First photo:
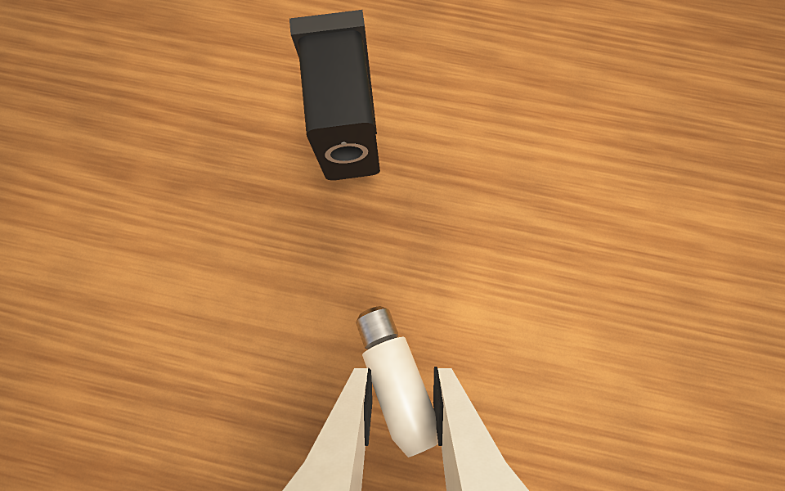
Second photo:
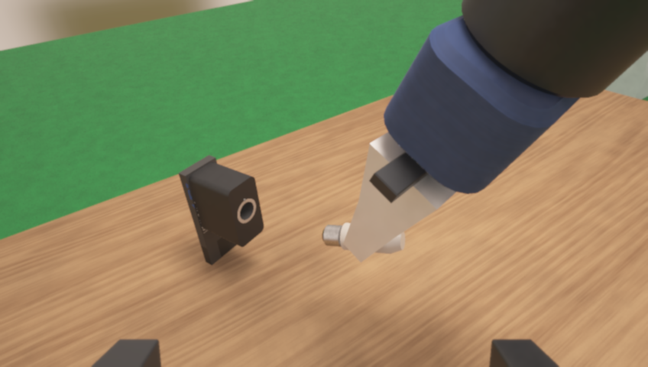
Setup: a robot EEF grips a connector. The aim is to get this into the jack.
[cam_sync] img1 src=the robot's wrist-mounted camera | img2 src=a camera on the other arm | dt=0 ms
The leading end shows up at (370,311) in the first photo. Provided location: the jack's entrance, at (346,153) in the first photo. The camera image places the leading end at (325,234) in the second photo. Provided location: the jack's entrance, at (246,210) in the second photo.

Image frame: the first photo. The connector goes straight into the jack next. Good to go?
Not yet. Tilt the connector's back end 13 degrees to the left and 10 degrees away from the viewer, pivoting on its leading end. Move the connector 2.0 mm to the left and 5.9 mm away from the viewer. Then push it straight in.
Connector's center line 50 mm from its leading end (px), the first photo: (422,448)
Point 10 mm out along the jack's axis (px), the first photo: (349,175)
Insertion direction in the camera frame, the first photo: [-0.14, -0.96, 0.25]
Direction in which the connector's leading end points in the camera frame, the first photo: [-0.37, -0.85, 0.38]
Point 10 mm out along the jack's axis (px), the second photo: (256,215)
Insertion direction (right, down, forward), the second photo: [-0.81, -0.27, 0.52]
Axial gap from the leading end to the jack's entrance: 68.8 mm
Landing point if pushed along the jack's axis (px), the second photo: (247,202)
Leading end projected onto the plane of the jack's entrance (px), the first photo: (350,147)

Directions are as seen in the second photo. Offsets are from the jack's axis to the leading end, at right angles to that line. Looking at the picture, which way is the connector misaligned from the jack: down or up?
Up

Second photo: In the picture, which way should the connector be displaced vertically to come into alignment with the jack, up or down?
Down
